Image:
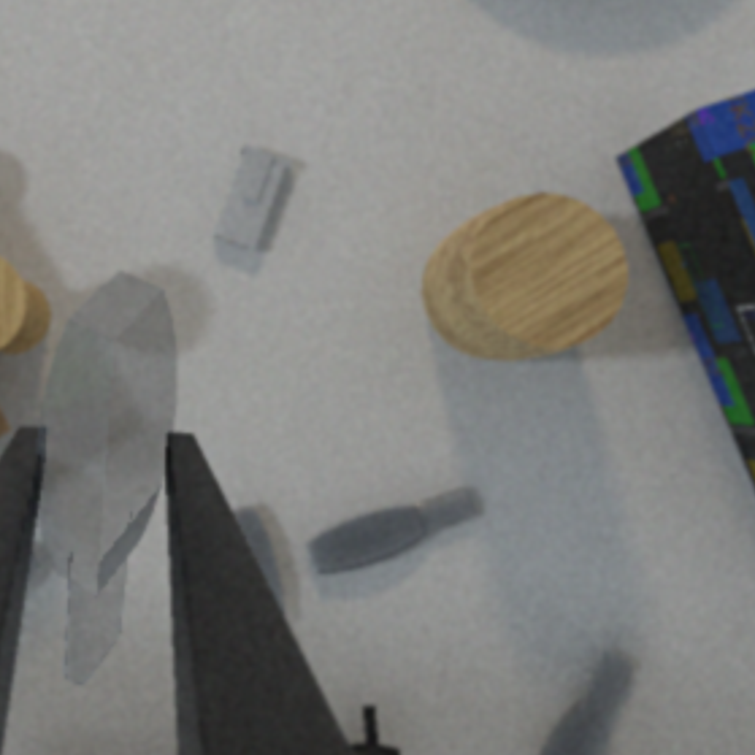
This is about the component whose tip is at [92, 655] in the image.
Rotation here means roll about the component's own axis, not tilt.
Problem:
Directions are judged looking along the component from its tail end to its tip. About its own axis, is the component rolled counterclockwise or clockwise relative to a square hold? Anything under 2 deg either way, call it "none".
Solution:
Clockwise

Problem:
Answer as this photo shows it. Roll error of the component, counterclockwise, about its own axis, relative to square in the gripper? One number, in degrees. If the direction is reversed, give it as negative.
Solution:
-31

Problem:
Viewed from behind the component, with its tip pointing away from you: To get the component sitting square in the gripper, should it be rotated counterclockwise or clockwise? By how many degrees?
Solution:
Counterclockwise, 31 deg
